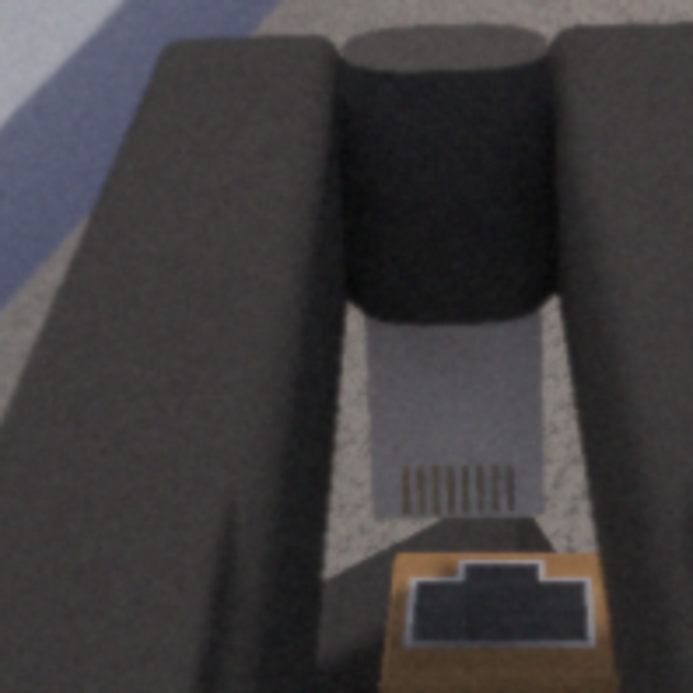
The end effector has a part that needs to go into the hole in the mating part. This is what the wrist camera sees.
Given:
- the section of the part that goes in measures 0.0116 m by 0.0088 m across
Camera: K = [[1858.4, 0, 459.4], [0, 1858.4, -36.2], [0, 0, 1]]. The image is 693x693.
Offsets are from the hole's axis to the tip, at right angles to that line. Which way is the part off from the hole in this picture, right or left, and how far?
Left, 2.6 mm
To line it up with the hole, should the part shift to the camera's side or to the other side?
the camera's side
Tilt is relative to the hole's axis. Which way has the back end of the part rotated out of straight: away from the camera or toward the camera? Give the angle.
Away from the camera, 3.2°
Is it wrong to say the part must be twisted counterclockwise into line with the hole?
Yes
